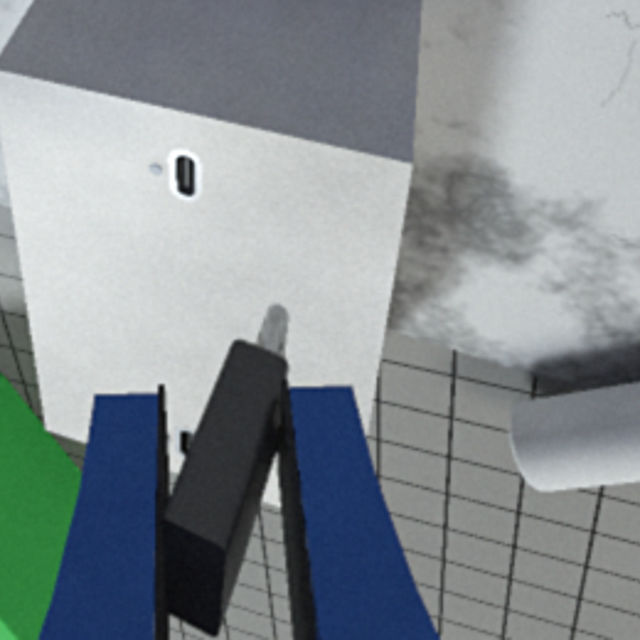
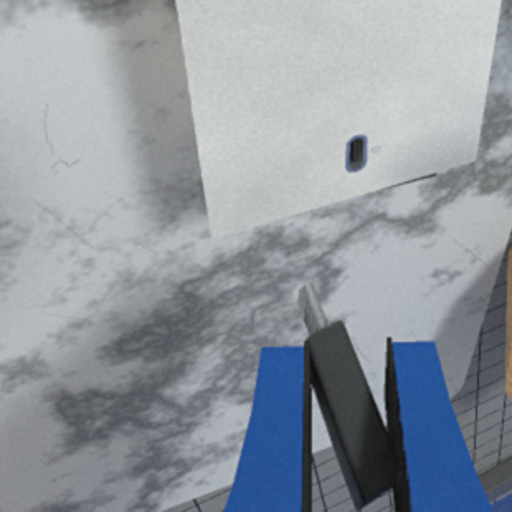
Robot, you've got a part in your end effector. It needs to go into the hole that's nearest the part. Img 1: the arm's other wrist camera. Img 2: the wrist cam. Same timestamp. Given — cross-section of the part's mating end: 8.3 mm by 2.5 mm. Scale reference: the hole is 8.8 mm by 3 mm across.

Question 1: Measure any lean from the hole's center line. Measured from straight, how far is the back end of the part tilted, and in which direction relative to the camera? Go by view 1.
13°, toward the camera
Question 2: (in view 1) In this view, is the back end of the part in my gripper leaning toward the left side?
Yes
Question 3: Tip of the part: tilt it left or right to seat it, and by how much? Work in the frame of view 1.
Left by 9°
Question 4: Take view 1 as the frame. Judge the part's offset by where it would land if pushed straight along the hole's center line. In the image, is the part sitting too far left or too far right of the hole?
Right
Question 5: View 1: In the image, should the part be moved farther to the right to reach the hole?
No
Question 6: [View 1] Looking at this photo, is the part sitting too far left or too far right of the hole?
It's sitting too far right.
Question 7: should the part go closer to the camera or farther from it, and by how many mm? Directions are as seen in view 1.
farther from the camera, 6.8 mm
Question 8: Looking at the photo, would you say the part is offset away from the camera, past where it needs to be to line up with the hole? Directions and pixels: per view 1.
No
